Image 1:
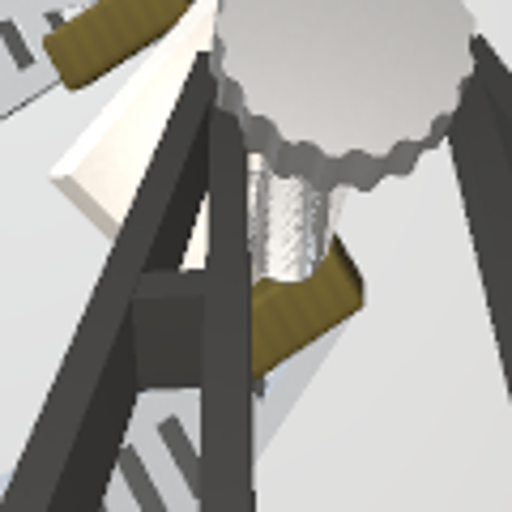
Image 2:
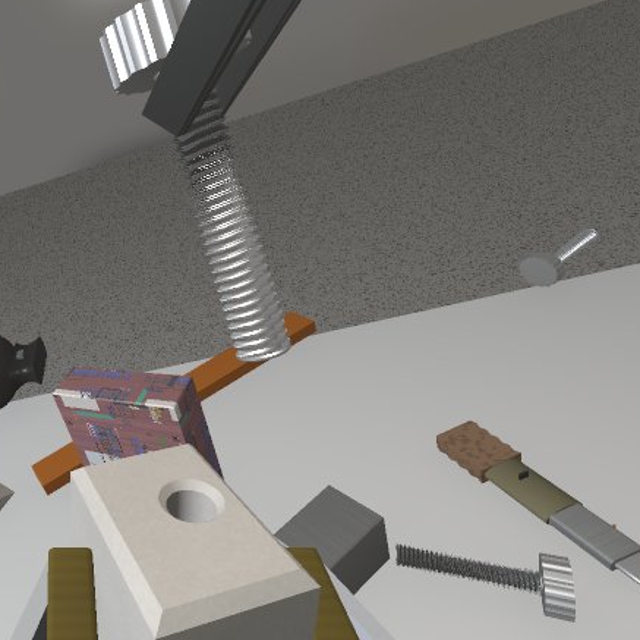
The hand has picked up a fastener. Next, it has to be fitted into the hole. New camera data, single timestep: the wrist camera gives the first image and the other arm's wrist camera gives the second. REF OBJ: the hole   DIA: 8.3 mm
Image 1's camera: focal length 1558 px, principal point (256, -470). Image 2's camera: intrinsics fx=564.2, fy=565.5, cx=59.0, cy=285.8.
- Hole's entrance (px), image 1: (264, 137)
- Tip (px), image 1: (286, 241)
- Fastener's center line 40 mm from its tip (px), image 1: (332, 74)
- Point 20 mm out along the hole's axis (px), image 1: (270, 136)
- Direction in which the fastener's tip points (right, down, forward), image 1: [-0.07, 0.66, 0.75]
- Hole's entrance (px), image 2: (191, 499)
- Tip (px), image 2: (264, 352)
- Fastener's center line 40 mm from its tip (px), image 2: (184, 80)
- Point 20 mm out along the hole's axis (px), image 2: (195, 393)
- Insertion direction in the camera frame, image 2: [0.04, 0.95, 0.32]
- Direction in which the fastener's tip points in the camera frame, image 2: [0.30, 0.95, 0.08]
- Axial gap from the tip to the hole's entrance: 29 mm
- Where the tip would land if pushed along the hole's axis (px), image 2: (250, 515)
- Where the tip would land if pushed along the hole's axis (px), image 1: (275, 226)
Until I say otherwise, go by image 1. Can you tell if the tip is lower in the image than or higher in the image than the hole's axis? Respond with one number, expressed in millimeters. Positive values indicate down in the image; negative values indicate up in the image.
+9
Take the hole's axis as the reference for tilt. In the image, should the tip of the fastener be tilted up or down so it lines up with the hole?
up
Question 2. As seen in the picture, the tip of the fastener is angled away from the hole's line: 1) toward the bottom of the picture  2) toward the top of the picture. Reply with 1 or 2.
1
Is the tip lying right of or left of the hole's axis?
Right
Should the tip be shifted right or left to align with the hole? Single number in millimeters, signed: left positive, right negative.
+1
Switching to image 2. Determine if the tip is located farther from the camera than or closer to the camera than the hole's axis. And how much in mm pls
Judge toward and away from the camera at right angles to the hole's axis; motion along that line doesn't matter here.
Closer, 1 mm
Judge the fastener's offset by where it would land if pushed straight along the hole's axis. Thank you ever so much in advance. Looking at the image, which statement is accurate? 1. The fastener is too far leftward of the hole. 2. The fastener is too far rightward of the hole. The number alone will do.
2
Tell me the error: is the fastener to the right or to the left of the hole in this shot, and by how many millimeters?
To the right, 9 millimeters
